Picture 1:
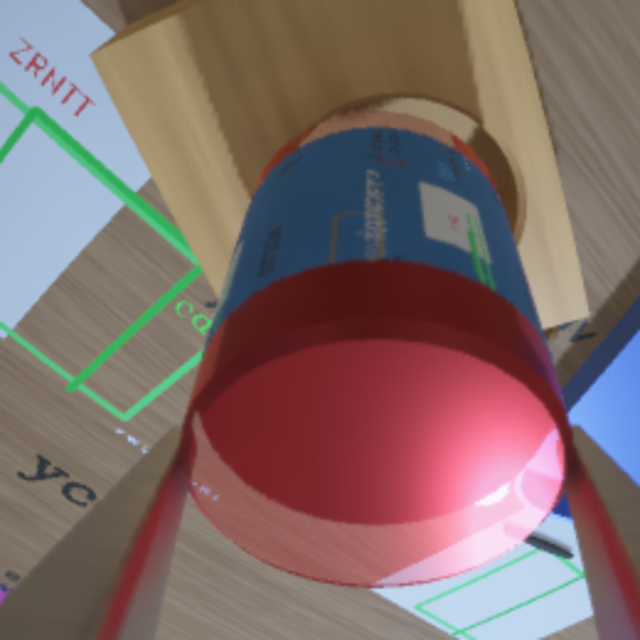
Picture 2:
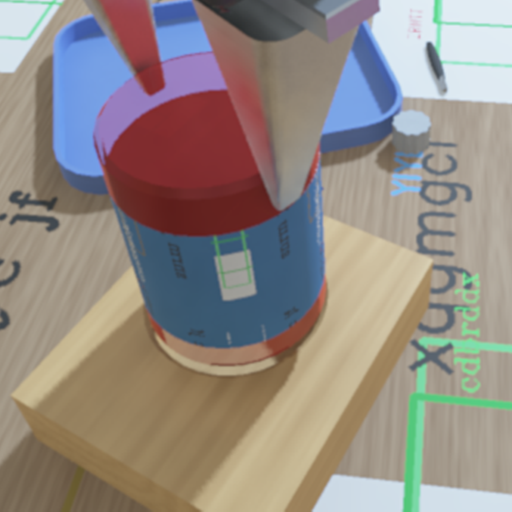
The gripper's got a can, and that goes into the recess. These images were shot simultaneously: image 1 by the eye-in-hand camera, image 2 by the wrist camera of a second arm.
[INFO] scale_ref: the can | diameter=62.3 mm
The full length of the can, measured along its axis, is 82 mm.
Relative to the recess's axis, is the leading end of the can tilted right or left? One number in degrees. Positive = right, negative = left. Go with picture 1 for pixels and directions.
0.0
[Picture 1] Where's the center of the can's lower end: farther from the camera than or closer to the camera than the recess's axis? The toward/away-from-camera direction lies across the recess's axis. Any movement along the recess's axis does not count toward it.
closer
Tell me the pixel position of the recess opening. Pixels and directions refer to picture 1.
[399, 215]
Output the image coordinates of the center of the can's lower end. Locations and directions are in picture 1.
[375, 227]
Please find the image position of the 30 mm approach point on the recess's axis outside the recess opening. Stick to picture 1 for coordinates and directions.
[402, 278]
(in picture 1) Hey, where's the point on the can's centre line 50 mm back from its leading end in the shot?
[376, 357]
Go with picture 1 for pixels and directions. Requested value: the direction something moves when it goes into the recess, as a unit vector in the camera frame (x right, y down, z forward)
[0.00, -0.58, 0.81]
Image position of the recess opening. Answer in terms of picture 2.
[236, 295]
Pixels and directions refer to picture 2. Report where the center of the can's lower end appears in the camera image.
[237, 291]
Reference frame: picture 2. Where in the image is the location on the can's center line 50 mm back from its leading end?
[219, 192]
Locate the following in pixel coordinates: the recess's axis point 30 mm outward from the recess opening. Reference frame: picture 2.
[226, 242]
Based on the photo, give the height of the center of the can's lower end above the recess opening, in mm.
10.8 mm
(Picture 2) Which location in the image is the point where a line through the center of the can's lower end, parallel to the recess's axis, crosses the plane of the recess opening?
[240, 309]
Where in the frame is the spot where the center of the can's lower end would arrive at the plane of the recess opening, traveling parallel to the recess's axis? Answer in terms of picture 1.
[375, 207]
